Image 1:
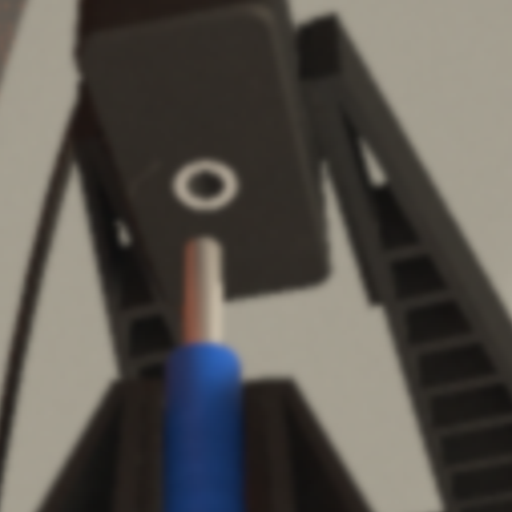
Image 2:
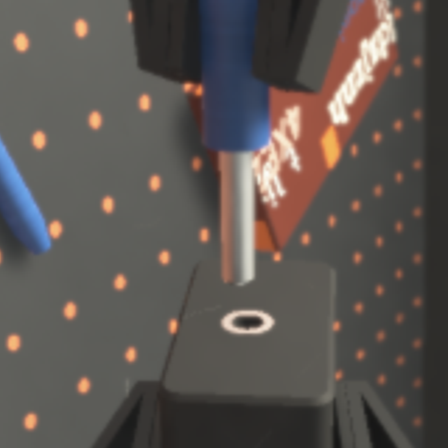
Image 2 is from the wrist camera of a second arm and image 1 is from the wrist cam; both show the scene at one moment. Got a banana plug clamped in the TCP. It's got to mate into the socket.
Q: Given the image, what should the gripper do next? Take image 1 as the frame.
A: Move the banana plug 2.8 mm towards the camera. Then slide it straight in.
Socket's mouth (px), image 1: (205, 185)
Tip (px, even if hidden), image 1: (202, 247)
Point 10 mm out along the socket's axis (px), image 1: (206, 246)
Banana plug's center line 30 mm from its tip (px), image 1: (203, 457)
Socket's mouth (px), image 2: (247, 322)
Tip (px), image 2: (237, 280)
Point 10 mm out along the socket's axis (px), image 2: (247, 253)
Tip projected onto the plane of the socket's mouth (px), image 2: (238, 330)
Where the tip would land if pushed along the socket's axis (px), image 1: (202, 203)

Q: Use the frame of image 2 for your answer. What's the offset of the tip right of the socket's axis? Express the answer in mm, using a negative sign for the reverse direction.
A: -1.2

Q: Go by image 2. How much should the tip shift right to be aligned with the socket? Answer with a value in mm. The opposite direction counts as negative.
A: +1.2

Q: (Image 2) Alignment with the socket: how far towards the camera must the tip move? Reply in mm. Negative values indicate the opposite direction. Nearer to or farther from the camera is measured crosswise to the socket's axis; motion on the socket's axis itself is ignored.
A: -2.5

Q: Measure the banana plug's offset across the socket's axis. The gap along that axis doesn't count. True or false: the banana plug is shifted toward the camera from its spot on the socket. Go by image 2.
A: True
